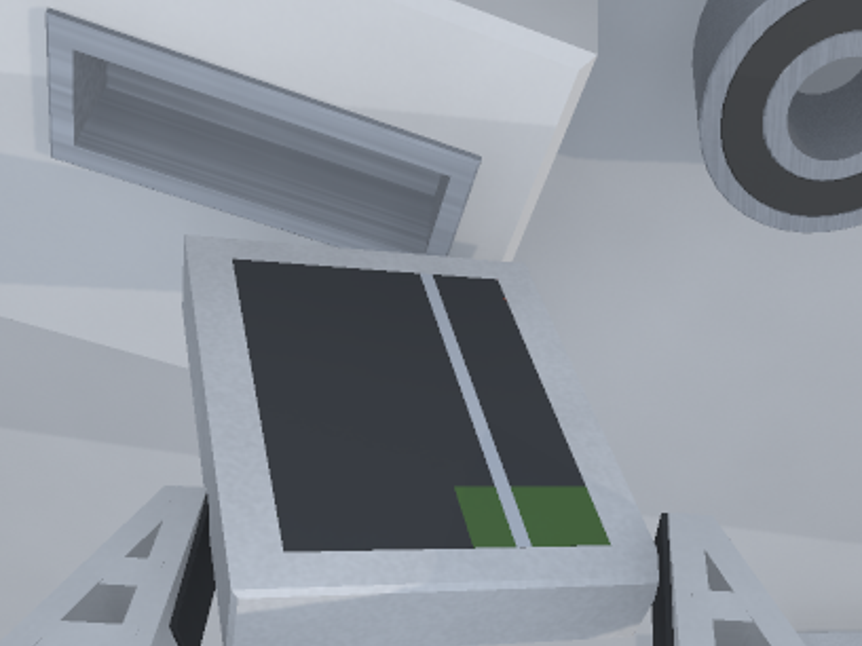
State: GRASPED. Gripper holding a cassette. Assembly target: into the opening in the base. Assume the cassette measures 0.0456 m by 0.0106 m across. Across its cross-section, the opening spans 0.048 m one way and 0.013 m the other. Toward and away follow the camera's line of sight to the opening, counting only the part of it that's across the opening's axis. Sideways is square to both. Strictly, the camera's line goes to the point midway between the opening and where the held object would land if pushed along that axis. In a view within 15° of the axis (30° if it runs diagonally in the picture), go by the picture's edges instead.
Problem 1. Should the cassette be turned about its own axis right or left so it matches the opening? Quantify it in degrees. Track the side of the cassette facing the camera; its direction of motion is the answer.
3 deg right

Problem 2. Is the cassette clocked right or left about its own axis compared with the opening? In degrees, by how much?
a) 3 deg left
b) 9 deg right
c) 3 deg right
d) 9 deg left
a

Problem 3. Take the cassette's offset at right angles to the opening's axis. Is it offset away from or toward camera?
Away

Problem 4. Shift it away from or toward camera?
Toward

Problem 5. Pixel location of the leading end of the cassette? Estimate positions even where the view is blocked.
(357, 282)

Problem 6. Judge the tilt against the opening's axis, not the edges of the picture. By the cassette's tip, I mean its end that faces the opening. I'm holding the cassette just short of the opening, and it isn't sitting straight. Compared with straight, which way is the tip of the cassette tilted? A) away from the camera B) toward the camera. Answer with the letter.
A

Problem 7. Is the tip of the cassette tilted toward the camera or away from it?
away

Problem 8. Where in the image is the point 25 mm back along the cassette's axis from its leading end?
(393, 405)

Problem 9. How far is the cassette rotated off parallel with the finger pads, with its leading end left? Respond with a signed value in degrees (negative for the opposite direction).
+18

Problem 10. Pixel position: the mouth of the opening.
(262, 161)

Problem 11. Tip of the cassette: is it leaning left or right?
Left.

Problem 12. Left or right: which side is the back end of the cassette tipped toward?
Right

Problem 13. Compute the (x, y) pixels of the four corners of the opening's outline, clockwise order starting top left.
(72, 49), (450, 176), (424, 256), (73, 145)

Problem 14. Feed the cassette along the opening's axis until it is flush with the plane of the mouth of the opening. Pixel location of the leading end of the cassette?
(366, 242)

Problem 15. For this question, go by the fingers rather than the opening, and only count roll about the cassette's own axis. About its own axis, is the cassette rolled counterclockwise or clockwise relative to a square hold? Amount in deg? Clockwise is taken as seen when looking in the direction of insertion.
14 deg clockwise
